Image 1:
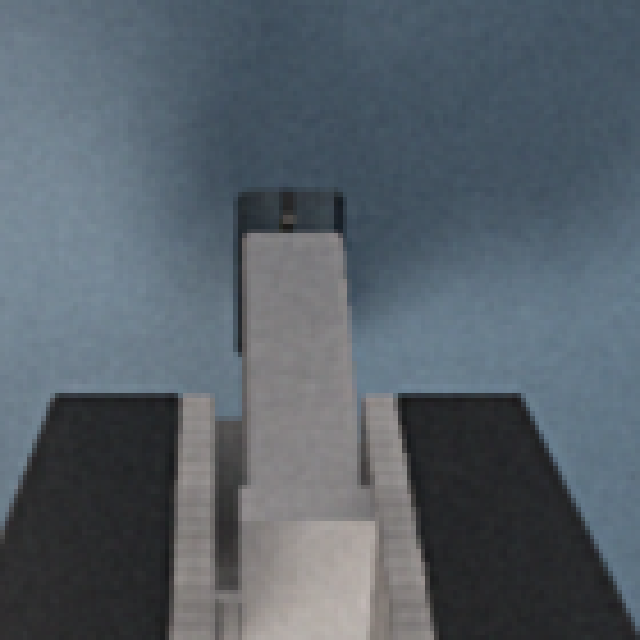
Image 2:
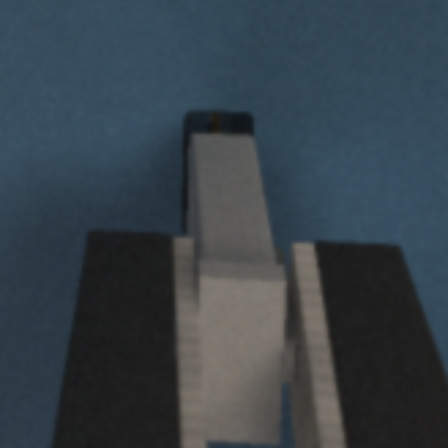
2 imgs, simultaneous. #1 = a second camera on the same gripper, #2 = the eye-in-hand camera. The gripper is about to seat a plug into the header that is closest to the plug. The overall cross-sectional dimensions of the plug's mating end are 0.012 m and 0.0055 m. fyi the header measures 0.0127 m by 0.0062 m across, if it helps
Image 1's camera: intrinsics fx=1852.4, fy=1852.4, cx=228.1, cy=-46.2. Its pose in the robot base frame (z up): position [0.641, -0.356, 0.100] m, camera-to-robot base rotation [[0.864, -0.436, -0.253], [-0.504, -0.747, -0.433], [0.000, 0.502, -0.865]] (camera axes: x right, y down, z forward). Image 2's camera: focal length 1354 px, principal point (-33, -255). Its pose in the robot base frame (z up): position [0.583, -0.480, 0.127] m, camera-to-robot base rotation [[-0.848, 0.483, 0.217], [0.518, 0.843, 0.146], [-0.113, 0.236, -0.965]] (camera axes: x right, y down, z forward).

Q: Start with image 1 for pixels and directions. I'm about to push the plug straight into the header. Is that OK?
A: Yes. It's lined up and straight, so slide it straight in.
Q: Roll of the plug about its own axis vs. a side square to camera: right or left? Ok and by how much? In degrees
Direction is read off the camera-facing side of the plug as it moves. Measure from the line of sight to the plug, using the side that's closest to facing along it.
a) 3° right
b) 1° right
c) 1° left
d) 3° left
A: a
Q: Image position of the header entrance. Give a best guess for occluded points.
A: (289, 276)
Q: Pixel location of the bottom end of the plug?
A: (290, 313)
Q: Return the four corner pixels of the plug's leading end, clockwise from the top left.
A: (242, 229), (343, 229), (336, 392), (241, 392)
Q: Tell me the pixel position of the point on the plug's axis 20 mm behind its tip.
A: (303, 598)
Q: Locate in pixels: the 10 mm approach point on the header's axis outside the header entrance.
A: (294, 399)
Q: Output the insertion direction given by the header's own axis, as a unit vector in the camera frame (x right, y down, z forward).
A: [0.00, -0.50, 0.86]
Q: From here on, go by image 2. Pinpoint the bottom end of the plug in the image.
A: (219, 194)
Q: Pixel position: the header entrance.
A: (217, 175)
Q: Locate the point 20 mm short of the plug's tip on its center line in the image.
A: (238, 347)
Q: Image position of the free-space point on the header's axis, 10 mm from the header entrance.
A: (225, 241)
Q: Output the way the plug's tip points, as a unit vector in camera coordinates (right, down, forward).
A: [0.11, -0.24, 0.97]
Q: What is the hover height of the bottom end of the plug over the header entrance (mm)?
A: 3.1 mm
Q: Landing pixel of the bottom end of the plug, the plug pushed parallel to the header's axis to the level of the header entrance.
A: (217, 175)
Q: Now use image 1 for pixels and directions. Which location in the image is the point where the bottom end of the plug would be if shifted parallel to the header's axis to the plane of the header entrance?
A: (289, 276)
